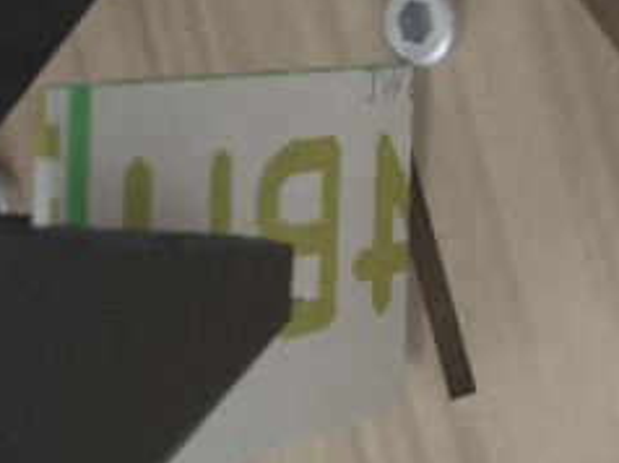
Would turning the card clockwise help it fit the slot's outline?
No.
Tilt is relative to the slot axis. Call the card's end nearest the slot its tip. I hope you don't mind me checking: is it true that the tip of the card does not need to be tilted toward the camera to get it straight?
No
